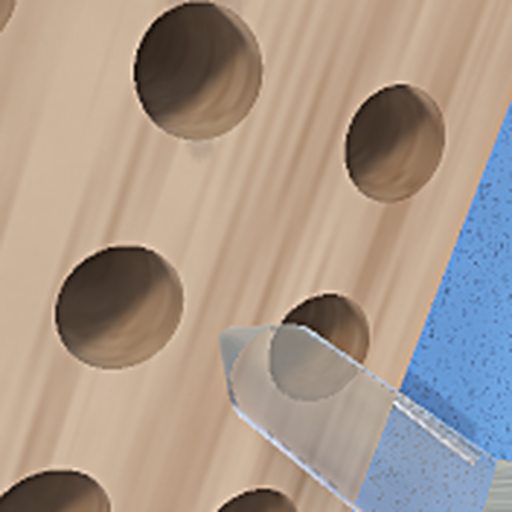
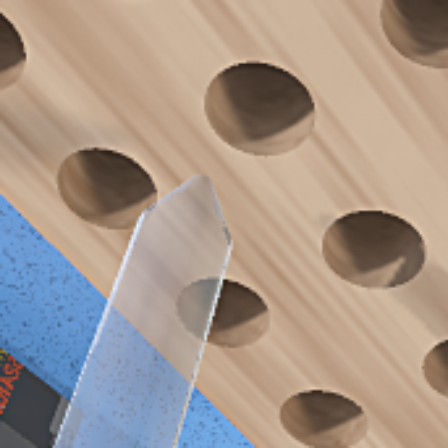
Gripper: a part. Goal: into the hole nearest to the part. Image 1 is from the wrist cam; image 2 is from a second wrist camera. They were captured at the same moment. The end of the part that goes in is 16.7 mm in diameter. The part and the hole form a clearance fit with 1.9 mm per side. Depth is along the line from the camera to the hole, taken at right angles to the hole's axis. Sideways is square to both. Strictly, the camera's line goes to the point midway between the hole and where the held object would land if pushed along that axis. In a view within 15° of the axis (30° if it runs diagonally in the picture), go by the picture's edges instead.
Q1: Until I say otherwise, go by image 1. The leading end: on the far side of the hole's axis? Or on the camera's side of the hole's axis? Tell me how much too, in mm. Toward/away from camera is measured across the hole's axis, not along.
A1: 10.2 mm to the far side

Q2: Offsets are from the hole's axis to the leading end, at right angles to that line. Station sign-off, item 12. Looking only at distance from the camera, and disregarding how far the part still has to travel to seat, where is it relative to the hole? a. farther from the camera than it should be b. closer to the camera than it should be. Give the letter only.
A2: a
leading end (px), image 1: (230, 338)
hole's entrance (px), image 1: (121, 308)
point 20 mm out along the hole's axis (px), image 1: (183, 358)
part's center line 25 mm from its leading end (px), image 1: (315, 403)
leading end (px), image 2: (201, 183)
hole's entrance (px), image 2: (259, 110)
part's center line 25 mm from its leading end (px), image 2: (170, 278)
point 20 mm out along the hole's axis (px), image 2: (239, 179)
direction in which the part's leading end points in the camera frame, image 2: [0.17, -0.68, 0.71]
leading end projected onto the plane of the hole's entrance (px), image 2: (214, 144)
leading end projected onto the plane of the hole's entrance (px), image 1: (194, 311)

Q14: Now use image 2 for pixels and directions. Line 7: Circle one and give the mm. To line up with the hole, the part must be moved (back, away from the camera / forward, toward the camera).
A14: Forward, toward the camera, 10.5 mm

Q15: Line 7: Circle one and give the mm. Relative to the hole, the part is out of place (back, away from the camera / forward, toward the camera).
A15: Back, away from the camera, 10.5 mm
